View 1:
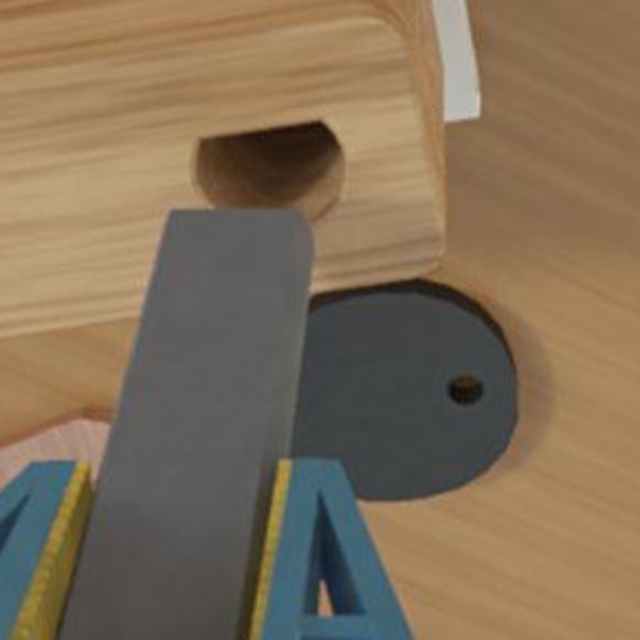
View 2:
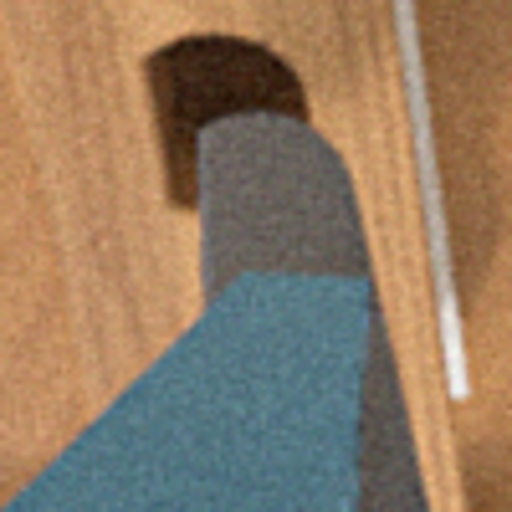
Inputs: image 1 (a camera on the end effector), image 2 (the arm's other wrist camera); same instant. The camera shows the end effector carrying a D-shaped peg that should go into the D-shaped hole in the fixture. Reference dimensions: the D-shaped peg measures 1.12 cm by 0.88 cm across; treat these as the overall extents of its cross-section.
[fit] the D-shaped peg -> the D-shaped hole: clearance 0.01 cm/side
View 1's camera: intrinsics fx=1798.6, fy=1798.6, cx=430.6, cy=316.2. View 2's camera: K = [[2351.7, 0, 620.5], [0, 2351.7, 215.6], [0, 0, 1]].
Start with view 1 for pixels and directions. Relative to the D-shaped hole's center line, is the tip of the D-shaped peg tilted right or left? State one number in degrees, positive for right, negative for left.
0.5
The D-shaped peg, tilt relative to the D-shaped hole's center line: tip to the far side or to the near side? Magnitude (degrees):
near side, 1.6°
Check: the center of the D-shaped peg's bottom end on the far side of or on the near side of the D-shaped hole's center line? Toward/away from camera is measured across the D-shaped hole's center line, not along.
far side
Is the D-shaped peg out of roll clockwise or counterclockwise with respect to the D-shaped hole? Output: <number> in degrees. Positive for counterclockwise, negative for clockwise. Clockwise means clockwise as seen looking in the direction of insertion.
-9.8
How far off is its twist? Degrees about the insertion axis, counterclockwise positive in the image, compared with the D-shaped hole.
-9.8
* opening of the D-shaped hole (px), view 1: [270, 170]
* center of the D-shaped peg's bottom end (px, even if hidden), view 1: [239, 242]
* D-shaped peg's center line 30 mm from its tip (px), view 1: [186, 507]
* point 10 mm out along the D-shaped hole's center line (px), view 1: [259, 237]
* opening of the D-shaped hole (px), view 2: [214, 125]
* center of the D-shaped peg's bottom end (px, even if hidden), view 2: [257, 200]
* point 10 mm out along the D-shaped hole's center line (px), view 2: [217, 191]
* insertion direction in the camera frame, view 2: [-0.17, -0.40, 0.90]
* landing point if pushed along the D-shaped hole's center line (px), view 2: [253, 156]
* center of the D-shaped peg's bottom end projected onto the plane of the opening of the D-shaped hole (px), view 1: [247, 197]
